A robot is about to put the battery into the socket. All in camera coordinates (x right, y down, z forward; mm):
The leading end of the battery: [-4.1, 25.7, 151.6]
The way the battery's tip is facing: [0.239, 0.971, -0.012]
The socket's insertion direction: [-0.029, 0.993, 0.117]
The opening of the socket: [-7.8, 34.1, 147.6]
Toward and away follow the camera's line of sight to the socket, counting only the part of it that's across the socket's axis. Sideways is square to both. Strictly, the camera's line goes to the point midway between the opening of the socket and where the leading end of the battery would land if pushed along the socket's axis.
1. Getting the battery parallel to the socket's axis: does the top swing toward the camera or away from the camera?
toward
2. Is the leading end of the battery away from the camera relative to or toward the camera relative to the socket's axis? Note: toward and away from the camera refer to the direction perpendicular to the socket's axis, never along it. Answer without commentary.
away
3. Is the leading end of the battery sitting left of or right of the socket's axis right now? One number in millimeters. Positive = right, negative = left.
+4
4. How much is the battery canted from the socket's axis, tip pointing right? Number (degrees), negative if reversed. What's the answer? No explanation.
+15
